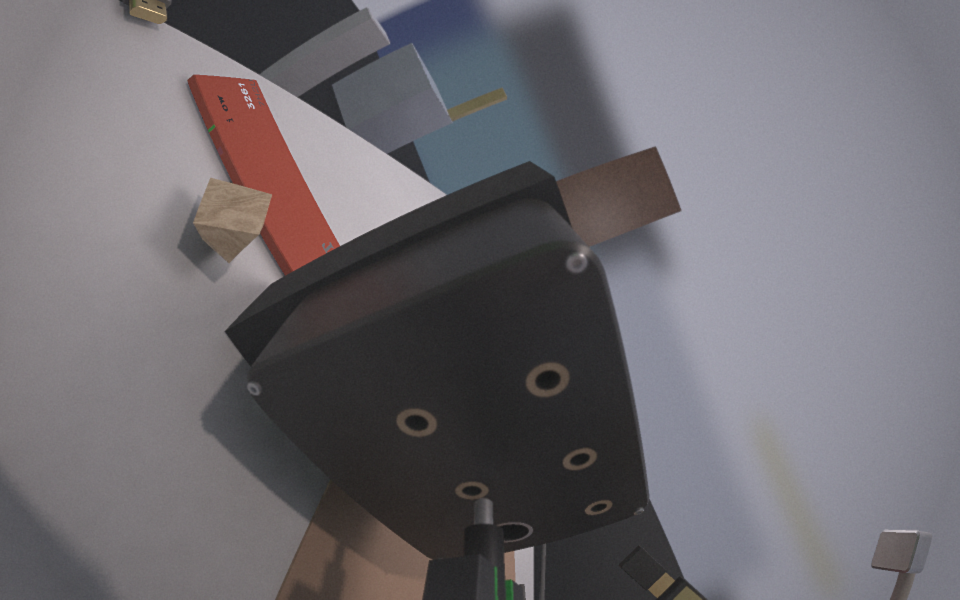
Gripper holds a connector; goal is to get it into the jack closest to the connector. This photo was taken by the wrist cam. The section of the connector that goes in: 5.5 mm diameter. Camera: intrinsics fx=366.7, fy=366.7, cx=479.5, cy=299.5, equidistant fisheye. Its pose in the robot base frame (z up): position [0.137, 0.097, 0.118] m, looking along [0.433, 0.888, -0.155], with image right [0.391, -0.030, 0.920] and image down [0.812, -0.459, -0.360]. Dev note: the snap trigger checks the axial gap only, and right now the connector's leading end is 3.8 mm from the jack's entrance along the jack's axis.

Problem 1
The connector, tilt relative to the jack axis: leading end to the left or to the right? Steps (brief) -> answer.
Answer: Leading end at (483, 501)
10 mm back along its center line: (483, 529)
If it were straight, that would be at (484, 528)
The difference has a component of 1.0 px to the left
At about 3.47 px/mm, that's 1.0 / 3.47 = 0.3 mm
Its rear end leans asin(0.3 / 10) = 2° that way, so its leading end points to the right
=> right

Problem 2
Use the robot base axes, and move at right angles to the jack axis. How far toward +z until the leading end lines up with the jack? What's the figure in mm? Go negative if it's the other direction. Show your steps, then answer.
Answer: Move to the right ≈ -3.4 mm, along [0.38, 0.00, 0.92]
Move away from the viewer ≈ -0.3 mm, along [0.92, 0.00, -0.38]
z: -3.4 × 0.92 + -0.3 × -0.38 = -3.0 mm
=> -3.0

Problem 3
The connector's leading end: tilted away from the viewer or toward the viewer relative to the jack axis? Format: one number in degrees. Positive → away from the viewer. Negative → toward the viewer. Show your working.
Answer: If it were straight, the connector would be seen about 59° from end-on
It's seen about 59° from end-on
Its rear end leans 59 - 59 = 0°
=> 0

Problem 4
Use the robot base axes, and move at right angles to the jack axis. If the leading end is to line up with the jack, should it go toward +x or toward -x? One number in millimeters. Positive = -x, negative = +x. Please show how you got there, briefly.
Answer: Move to the right ≈ -3.4 mm, along [0.38, 0.00, 0.92]
Move away from the viewer ≈ -0.3 mm, along [0.92, 0.00, -0.38]
x: -3.4 × 0.38 + -0.3 × 0.92 = -1.6 mm
=> 1.6

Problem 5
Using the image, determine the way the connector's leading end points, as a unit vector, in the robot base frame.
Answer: [0.01, 1.00, 0.03]

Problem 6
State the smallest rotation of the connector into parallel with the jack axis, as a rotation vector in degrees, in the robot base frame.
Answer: [-2, 0, 0]

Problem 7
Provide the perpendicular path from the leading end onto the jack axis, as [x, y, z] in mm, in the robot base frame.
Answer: [-1.6, 0.0, -3.0]

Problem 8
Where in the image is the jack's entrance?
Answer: (471, 490)

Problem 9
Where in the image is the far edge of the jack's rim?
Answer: (472, 496)

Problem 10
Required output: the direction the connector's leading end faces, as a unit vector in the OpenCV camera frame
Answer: [0.00, -0.47, 0.89]

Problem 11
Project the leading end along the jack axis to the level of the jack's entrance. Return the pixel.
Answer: (482, 491)
